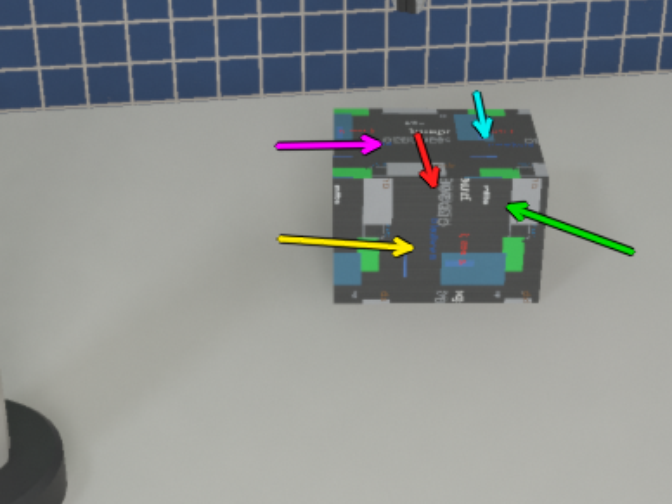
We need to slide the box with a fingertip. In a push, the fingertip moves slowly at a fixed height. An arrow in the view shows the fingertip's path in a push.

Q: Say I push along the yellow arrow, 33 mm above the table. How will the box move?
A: It slides, and turns counterclockwise by about 35° (seen from above).
